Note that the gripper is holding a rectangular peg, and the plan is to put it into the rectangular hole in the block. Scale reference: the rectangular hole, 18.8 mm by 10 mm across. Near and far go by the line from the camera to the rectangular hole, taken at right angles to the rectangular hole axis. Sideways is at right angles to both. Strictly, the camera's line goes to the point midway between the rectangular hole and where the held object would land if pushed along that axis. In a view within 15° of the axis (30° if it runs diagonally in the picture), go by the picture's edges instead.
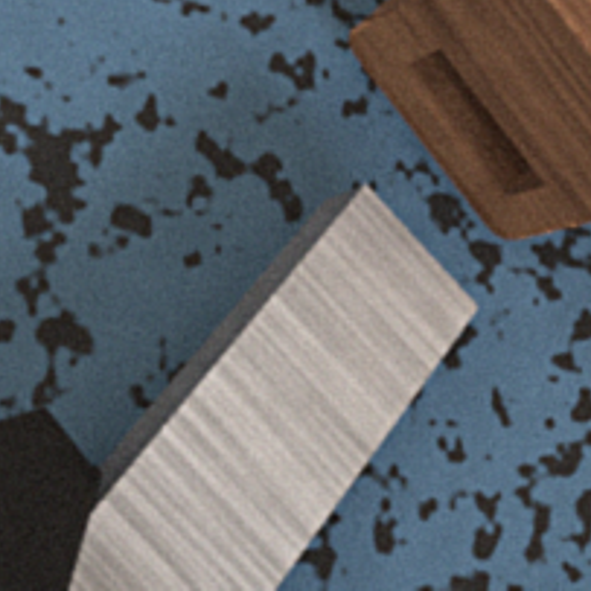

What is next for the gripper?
Swing the rectangular peg's tail end 6 degrees up in the image, pivoting on its tip. Move the rectangular peg 4.5 mm up in the image and 9.1 mm toward the camera. Then guide it straight in.

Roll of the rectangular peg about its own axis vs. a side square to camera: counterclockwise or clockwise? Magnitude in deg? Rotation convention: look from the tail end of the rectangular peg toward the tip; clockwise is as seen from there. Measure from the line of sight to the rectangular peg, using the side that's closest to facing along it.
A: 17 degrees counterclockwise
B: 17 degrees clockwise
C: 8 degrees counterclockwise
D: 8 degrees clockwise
B

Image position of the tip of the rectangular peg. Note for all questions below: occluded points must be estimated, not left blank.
[400, 252]

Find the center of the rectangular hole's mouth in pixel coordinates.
[470, 125]

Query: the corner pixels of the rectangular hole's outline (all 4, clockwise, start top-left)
[397, 68], [440, 48], [546, 185], [498, 199]

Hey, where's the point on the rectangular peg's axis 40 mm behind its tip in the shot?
[169, 547]

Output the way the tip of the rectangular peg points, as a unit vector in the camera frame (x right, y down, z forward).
[0.59, -0.58, 0.56]

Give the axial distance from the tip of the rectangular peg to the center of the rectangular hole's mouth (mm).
12.5 mm

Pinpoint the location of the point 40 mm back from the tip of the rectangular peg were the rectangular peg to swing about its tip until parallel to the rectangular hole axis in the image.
[135, 517]

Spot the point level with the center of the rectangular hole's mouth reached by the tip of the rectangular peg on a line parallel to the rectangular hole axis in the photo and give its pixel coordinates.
[469, 182]
